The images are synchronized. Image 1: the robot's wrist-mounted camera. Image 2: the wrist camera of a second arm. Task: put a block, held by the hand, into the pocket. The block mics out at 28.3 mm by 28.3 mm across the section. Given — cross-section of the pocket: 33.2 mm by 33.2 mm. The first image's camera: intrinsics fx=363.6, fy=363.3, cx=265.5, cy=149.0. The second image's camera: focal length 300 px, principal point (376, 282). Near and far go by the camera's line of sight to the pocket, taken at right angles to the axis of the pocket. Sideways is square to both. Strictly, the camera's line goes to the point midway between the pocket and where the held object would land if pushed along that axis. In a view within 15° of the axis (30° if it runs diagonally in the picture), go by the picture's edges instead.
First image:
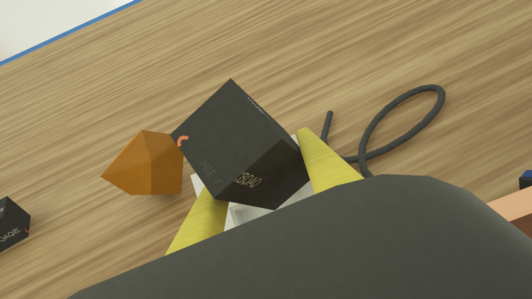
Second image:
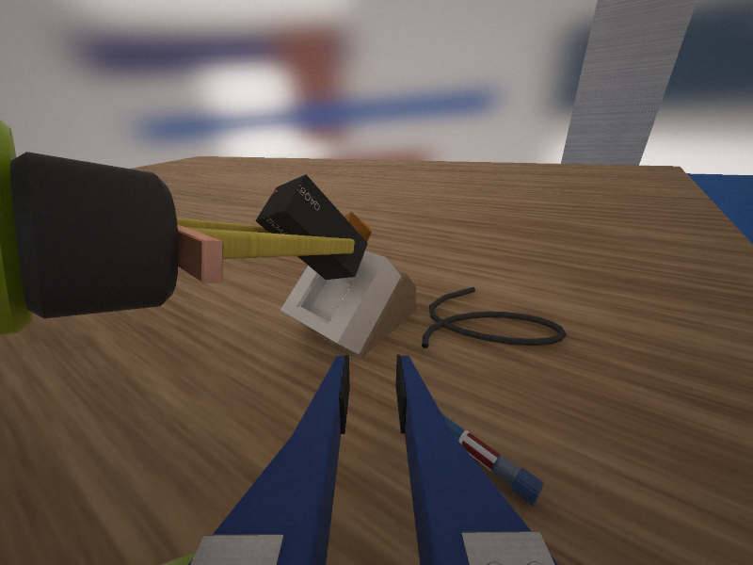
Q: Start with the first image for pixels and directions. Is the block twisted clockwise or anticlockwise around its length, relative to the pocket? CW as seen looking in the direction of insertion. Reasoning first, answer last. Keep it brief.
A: Across its tip, its midline runs from (257, 187) to (301, 149)
Matched to the pocket, that would run from (253, 180) to (306, 156)
So it's rolled about 18° anticlockwise
=> anticlockwise

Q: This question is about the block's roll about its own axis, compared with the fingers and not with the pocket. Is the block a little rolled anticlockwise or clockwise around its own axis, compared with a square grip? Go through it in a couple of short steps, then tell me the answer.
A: Across its tip, its midline runs from (257, 187) to (301, 149)
Square in the fingers, that would run from (253, 180) to (306, 156)
So it's rolled about 17° anticlockwise
=> anticlockwise

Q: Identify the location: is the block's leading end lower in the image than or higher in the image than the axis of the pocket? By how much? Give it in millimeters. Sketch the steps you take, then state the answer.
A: Tip at (279, 168), pocket at (275, 229)
Gap along the axis ≈ 10.4 mm
Pushed straight in, it lands at (281, 172)
Its miss has a component of 57.4 px toward the top of the picture
Scale that way ≈ 2.01 px/mm
Offset = 57.4 / 2.01 = 28.6 mm
=> higher, 28.6 mm

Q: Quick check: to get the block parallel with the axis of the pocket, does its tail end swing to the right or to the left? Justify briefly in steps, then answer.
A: Tip at (279, 168)
50 mm back along its center line: (238, 145)
If it were straight, that would be at (265, 143)
The difference has a component of 27.0 px to the left
At about 2.81 px/mm, that's 27.0 / 2.81 = 9.6 mm
Its tail end leans asin(9.6 / 50) = 11° that way, so its tip points to the right
=> right
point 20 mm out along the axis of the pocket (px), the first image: (270, 229)
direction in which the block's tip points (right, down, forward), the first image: [0.32, 0.21, 0.92]
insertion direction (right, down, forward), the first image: [0.14, 0.22, 0.96]
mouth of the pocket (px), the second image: (324, 293)
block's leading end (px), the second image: (346, 261)
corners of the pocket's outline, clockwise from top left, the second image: (321, 269), (351, 280), (327, 321), (299, 305)
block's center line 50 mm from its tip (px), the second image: (296, 213)
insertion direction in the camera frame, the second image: [0.44, 0.44, 0.78]
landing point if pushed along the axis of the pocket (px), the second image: (353, 268)
